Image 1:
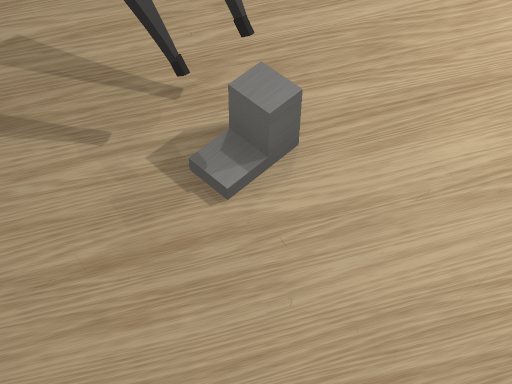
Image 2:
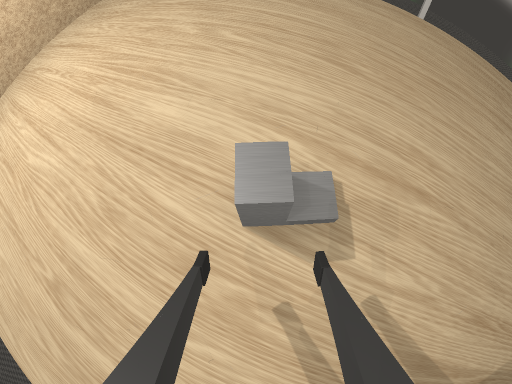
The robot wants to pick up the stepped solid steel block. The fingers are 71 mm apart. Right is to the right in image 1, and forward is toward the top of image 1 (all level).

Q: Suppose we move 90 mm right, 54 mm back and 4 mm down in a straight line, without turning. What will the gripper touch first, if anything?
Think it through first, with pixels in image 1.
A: Path of the gripper's tip: [216, 54] to [319, 101]
Height above the table: 65 mm to 61 mm
After 50 mm, a finger hits the stepped solid steel block at [228, 92].
Answer: The stepped solid steel block
